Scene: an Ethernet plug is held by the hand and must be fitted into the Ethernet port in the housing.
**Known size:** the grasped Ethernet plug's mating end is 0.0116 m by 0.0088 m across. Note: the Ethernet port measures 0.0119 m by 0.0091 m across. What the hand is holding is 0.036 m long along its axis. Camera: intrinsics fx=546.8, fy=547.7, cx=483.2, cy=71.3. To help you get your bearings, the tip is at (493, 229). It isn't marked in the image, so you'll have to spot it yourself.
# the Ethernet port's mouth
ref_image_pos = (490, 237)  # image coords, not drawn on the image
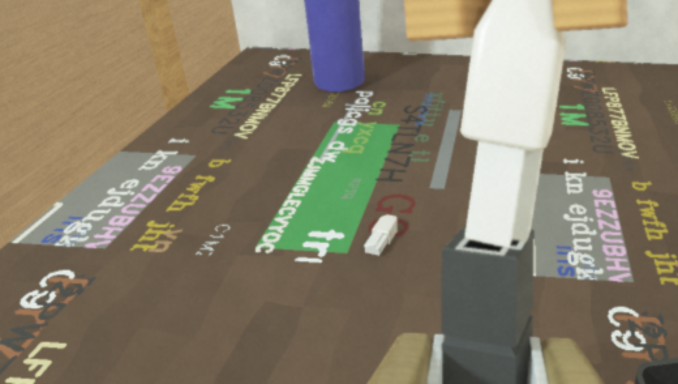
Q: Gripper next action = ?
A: Tilt the Ethernet plug's back end 8 deg left, pivoting on its tip. Turn it 6 deg clockwise, as seen from its back end. Shift the Ethernet plug 0.6 mm left and 16.0 mm to the far side. Then slide it straight in.
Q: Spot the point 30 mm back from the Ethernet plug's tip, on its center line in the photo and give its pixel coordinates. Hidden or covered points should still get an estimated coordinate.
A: (522, 38)
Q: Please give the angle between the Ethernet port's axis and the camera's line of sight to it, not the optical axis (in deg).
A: 69 deg
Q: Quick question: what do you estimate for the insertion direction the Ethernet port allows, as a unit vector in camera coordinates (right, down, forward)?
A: [-0.01, 1.00, 0.08]
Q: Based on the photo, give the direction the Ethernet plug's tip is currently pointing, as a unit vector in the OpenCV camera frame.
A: [-0.14, 0.98, 0.11]
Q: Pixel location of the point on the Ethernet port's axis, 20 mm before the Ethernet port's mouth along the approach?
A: (491, 131)
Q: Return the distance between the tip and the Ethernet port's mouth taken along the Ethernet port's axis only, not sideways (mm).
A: 7.6 mm
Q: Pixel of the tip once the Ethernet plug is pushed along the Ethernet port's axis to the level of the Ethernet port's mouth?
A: (493, 276)
